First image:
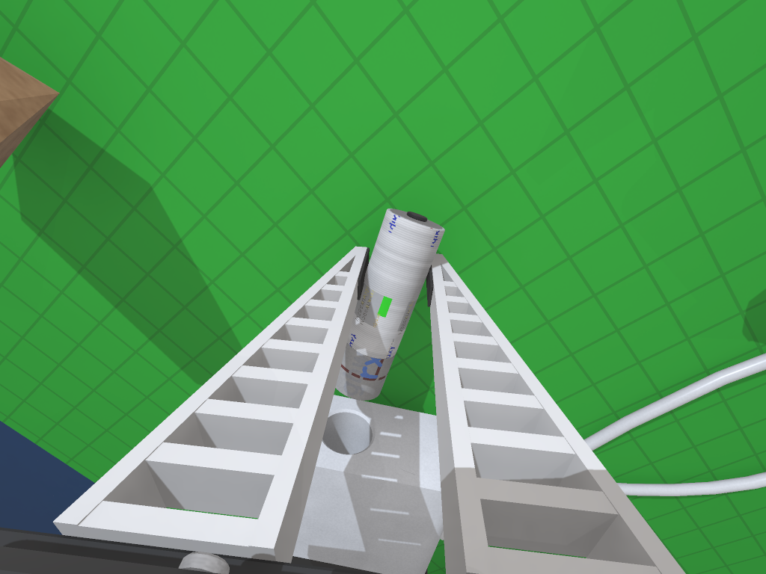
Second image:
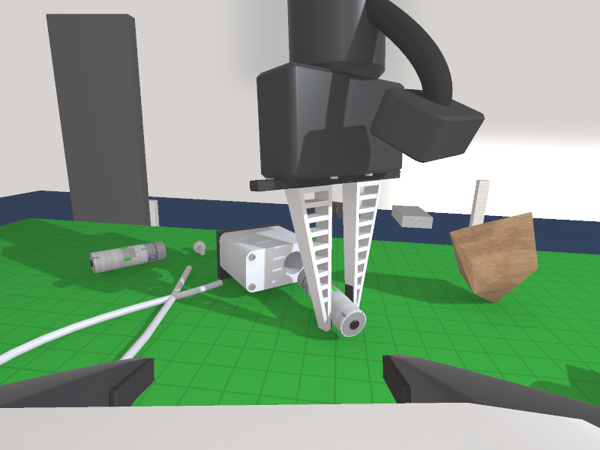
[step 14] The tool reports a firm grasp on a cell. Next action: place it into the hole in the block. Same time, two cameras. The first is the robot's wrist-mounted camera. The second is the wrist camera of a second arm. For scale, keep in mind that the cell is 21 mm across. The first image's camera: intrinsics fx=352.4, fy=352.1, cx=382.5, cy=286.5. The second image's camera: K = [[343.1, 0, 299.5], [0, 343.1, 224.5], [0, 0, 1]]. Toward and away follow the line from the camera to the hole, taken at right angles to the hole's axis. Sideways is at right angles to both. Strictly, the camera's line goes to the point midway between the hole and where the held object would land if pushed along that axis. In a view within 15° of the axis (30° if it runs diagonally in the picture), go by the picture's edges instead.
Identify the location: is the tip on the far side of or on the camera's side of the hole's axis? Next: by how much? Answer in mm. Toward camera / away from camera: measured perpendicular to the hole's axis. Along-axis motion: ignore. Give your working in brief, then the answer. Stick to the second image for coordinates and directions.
The second image: tip at (308, 276), hole at (294, 263)
The first image: tip at (355, 383), hole at (347, 430)
Let g be the gap along the axis, d the offset away from the second image's camera, and s the offset downward in the second image
s ≈ 3.9 mm
In the second image it looks 15.6 mm out along the axis: 0.62 g + 0.78 d - 0.01 s = 15.6
In the first image it looks -0.3 mm across the axis (right is positive): -0.8 d + 0.59 s = -0.3
Solving: g = 21.1 mm, d = 3.3 mm
Final answer: far side, 3.3 mm

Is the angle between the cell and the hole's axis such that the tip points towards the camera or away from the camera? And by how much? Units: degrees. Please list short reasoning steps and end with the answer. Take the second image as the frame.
If it were straight, the cell would be seen about 42° from end-on
It's seen about 40° from end-on
Its rear end leans 42 - 40 = 2° towards the camera, so its tip points away from the camera
Final answer: away, 2°

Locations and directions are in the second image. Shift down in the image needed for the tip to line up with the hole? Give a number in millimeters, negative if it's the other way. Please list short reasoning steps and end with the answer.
Tip at (308, 276), hole at (294, 263)
Gap along the axis ≈ 21.0 mm
Pushed straight in, it lands at (295, 268)
Its miss has a component of 4.3 px down in the image
Scale that way ≈ 1.11 px/mm
Offset = 4.3 / 1.11 = 3.9 mm
Final answer: -3.9

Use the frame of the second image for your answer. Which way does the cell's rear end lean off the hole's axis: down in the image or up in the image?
down
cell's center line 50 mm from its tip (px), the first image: (396, 271)
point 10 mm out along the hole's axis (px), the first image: (350, 412)
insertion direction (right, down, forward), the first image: [-0.19, 0.89, 0.42]
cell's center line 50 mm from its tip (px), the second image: (338, 308)
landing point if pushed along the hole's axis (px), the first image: (348, 420)

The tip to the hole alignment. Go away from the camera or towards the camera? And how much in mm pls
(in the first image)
towards, 5.0 mm

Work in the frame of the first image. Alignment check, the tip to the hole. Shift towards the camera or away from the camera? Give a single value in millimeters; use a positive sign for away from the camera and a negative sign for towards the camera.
-5.0
